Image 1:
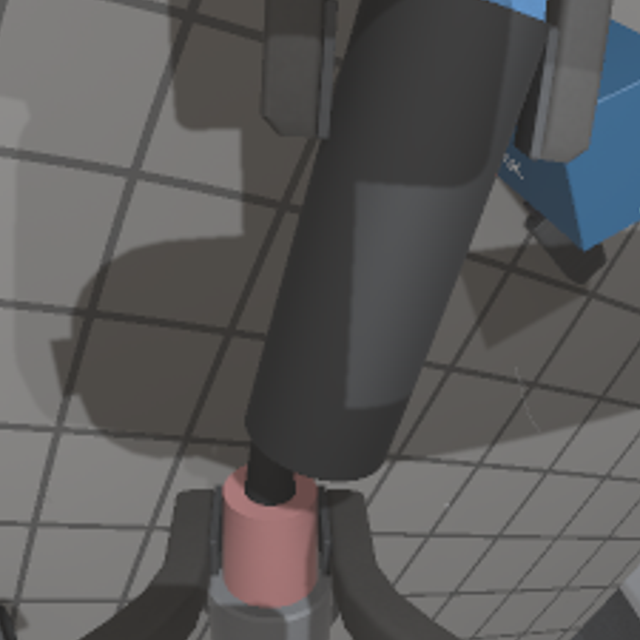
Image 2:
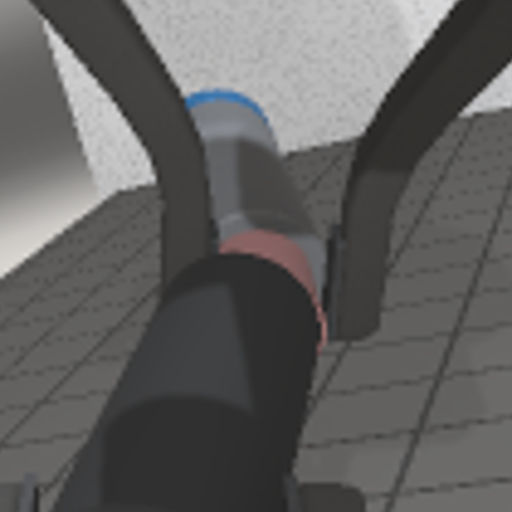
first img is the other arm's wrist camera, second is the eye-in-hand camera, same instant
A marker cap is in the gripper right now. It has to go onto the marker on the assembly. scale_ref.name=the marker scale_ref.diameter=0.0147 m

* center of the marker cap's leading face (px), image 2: (238, 329)
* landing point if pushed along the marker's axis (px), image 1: (315, 453)
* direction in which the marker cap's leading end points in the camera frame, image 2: [0.17, -0.49, 0.85]
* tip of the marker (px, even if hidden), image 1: (270, 424)
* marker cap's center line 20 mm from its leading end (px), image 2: (209, 408)

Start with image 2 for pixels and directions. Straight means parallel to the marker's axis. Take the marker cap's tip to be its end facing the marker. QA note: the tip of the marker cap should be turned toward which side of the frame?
Left

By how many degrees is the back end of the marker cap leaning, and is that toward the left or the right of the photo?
13°, toward the left.

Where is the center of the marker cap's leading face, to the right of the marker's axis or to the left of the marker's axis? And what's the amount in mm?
left, 4 mm
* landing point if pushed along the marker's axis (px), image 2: (236, 319)
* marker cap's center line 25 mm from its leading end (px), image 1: (376, 253)
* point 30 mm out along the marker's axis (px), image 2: (322, 507)

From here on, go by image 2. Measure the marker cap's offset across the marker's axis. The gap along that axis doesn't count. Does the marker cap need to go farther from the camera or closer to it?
Farther from the camera, by 8 mm.

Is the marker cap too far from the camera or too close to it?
Too close to the camera, by 8 mm.

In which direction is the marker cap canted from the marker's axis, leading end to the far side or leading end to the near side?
far side

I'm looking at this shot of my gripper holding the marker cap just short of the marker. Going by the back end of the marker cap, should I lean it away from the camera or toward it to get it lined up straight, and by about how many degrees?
Away from the camera, 4°
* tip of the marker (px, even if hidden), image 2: (283, 372)
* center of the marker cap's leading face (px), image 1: (315, 435)
